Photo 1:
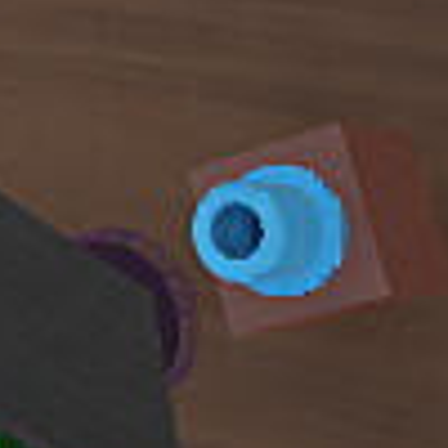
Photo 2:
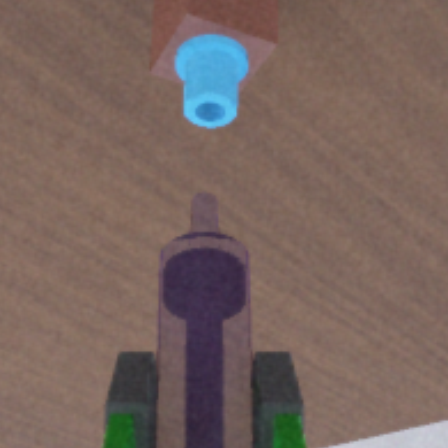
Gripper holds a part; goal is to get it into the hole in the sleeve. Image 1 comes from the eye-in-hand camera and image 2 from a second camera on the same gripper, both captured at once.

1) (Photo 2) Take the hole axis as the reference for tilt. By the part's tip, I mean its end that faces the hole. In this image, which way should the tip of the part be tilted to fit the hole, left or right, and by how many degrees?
Right, 2 degrees
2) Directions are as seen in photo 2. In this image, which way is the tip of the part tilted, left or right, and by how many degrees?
Left, 2 degrees
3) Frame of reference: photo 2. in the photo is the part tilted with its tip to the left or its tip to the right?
left
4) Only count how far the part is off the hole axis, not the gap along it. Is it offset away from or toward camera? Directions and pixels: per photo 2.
Toward
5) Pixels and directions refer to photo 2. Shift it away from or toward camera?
Away
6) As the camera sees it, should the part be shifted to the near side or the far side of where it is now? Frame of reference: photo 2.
the far side
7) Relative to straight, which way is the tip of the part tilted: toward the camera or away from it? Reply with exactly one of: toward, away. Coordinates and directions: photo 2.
away
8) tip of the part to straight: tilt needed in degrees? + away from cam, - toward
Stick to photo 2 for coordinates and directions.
-7°
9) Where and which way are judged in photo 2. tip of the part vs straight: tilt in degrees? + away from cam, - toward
+7°
